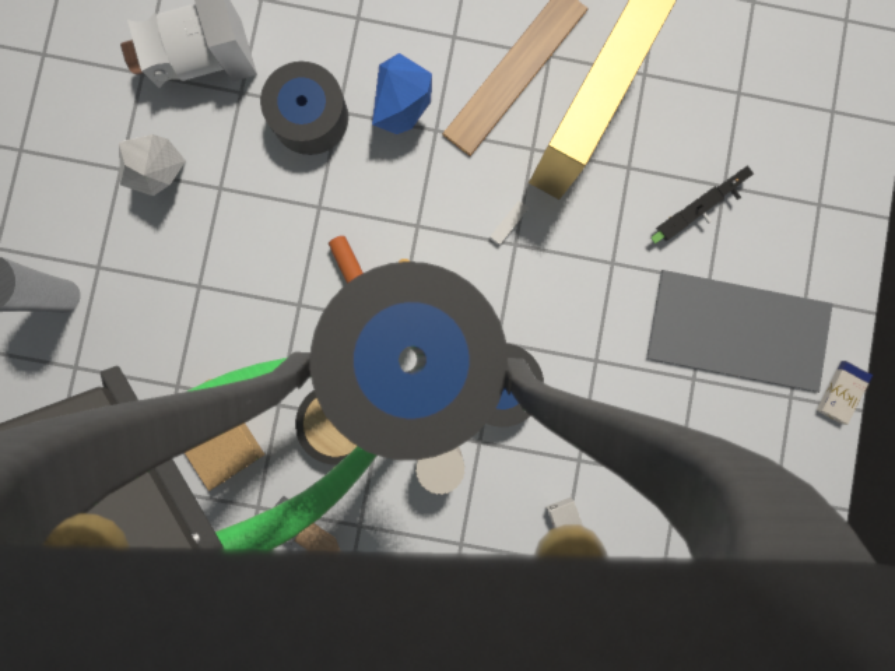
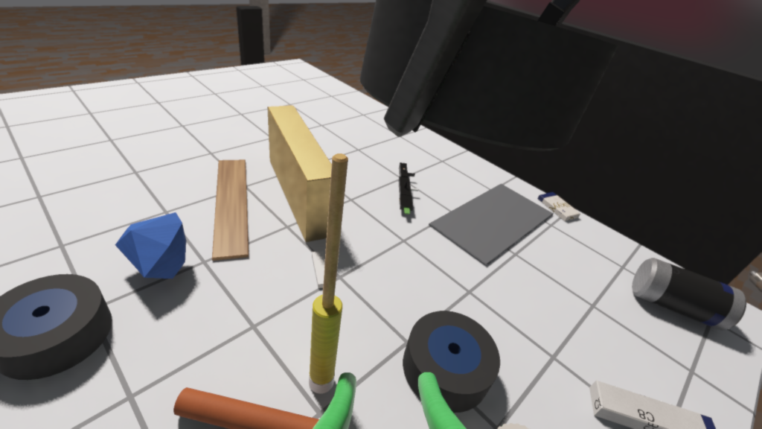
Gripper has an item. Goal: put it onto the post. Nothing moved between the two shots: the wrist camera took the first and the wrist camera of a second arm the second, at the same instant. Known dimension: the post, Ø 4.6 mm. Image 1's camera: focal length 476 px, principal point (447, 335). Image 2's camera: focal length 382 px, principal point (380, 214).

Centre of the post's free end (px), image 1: (404, 264)
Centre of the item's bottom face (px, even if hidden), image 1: (404, 359)
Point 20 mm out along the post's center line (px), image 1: (399, 250)
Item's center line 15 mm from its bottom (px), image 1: (410, 359)
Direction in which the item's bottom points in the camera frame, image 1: [-0.19, 0.04, 0.98]
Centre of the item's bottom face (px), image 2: (461, 107)
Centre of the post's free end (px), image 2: (340, 156)
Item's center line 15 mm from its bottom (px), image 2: (487, 33)
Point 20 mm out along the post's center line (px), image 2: (346, 87)
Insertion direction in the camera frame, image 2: [-0.14, 0.78, 0.61]
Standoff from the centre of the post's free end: 24.9 mm
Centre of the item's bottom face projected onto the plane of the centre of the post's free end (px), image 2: (435, 199)
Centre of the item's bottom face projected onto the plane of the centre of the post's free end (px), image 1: (409, 359)
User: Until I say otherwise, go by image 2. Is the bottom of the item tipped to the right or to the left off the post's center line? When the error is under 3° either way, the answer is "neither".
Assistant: Left
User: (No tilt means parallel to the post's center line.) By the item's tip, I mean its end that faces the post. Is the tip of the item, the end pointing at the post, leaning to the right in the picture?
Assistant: No
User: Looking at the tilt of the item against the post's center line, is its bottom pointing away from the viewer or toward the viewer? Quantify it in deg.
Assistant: Toward, 8.0°
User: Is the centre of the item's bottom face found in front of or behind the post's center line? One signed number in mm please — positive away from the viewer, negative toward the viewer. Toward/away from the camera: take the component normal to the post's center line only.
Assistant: -13.5
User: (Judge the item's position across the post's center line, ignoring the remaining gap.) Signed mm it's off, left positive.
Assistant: -27.4 mm
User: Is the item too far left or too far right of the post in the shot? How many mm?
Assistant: Right, 27.4 mm
